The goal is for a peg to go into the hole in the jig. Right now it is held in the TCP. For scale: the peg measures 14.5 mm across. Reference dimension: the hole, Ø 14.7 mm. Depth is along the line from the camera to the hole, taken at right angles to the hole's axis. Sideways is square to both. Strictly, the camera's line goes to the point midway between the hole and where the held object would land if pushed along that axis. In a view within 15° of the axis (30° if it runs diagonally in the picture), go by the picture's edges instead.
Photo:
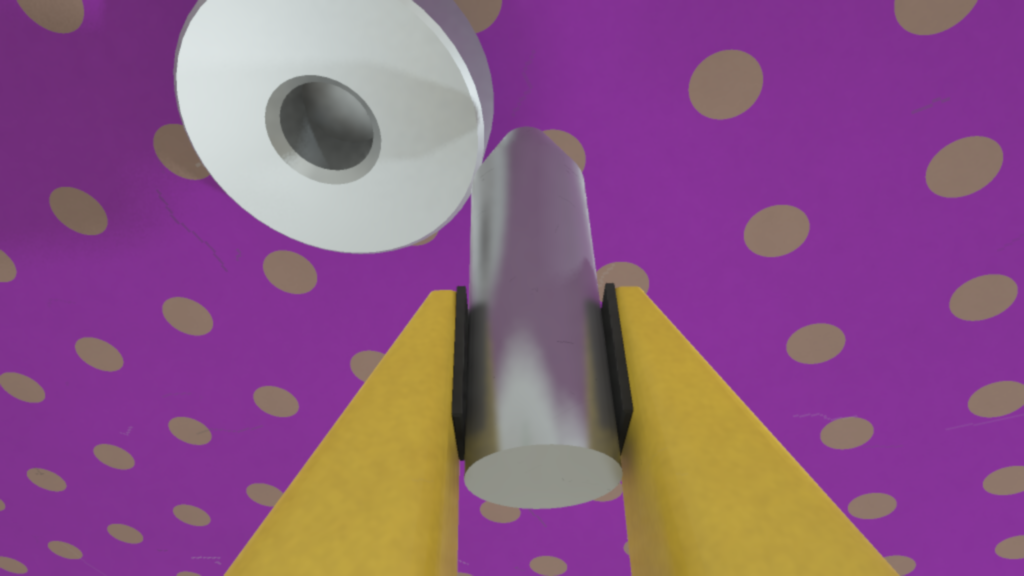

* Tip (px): (525, 146)
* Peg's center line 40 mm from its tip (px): (539, 405)
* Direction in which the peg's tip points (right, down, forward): [-0.02, -0.78, 0.63]
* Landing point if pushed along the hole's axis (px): (530, 120)

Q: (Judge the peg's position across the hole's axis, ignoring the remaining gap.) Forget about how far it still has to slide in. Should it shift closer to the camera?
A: No

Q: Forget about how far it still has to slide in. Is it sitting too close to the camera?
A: Yes

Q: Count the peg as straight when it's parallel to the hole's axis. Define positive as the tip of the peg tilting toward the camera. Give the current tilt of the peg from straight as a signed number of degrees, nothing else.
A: 8

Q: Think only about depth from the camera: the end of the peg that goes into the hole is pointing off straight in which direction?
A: Toward the camera

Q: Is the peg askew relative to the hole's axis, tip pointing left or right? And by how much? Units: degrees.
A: Left, 11°

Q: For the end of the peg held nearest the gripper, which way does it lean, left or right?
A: right
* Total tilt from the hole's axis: 14°
